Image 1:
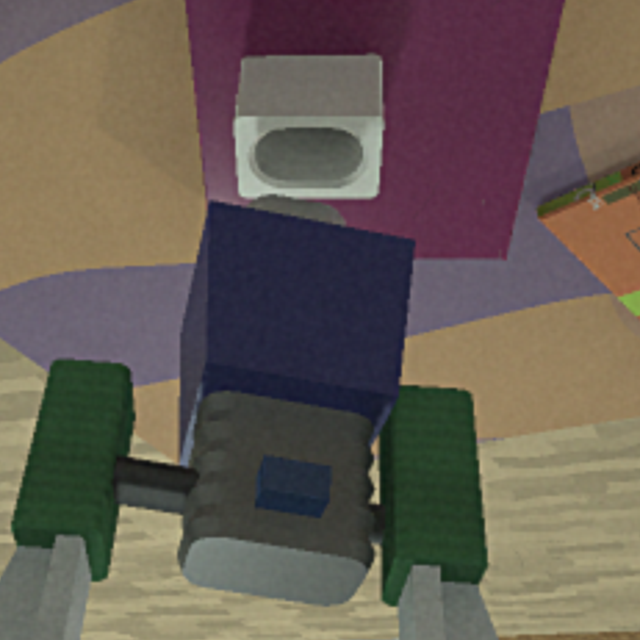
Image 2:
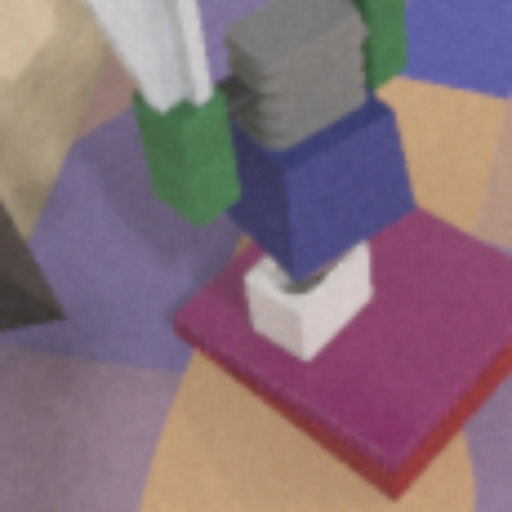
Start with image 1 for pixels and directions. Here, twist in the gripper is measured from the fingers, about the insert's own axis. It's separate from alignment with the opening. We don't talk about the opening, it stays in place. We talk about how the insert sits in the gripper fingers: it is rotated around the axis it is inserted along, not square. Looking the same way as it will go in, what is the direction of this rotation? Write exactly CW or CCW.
CW
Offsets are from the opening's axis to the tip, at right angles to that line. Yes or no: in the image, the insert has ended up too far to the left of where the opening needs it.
Yes
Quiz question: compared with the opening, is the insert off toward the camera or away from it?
Away from it
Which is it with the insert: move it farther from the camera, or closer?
Move it closer to the camera, 5.4 mm.
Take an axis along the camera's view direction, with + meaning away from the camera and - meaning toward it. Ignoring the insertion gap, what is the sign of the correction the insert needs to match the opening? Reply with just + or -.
-
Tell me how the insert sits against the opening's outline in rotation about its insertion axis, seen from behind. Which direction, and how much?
Clockwise, 14 degrees
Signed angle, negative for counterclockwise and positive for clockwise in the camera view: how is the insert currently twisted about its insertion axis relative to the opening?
14°
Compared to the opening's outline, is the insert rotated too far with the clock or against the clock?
with
